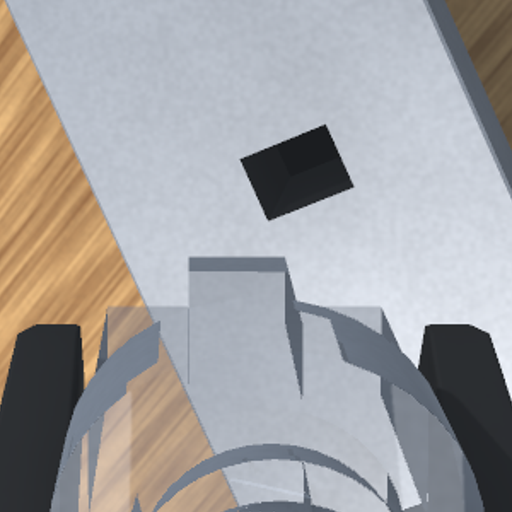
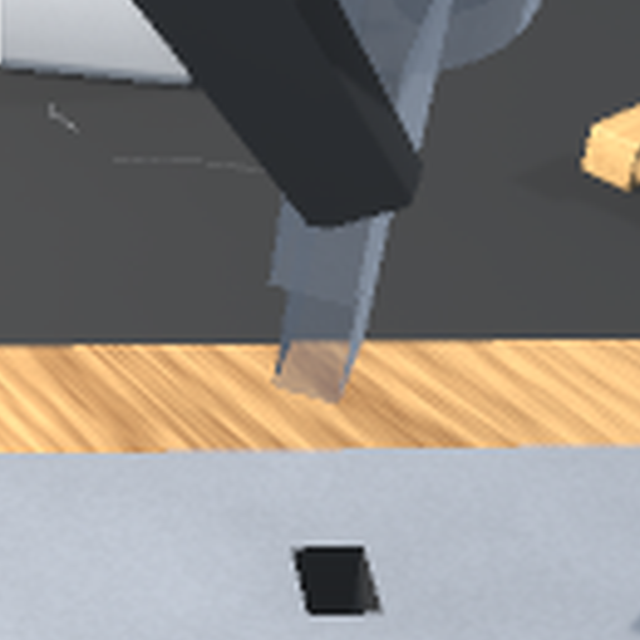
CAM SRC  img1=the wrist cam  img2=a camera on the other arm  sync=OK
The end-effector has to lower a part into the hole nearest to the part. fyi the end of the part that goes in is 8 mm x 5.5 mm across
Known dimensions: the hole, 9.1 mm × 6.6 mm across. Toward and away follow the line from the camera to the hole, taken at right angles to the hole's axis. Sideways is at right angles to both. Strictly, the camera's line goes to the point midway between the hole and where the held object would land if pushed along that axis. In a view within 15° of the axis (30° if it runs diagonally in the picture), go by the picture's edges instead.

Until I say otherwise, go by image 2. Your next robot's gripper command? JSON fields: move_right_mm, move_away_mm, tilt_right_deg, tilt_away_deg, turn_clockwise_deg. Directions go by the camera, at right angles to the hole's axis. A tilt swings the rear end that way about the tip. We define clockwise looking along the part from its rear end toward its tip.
{"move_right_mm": 4.3, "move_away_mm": -3.2, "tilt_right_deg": -2, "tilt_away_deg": 12, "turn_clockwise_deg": -25}
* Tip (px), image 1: (236, 288)
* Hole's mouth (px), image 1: (296, 173)
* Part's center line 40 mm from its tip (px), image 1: (259, 475)
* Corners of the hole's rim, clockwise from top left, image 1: (239, 159), (325, 123), (354, 187), (267, 221)
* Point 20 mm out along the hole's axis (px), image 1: (266, 234)
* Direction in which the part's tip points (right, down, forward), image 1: [0.00, -0.08, 1.00]
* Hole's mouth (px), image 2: (336, 580)
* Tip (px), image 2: (318, 365)
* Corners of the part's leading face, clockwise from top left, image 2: (300, 325), (362, 342), (337, 406), (272, 388)
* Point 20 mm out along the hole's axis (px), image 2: (366, 395)
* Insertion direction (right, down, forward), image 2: [-0.01, 0.79, 0.62]
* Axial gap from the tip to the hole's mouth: 20.2 mm
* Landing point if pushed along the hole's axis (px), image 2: (291, 550)
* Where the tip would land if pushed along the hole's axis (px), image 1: (270, 220)
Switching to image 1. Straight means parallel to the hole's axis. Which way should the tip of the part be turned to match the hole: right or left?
Right
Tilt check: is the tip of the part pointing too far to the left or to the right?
left
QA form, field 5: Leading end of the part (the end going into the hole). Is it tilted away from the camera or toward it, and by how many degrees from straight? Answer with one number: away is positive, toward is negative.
8°
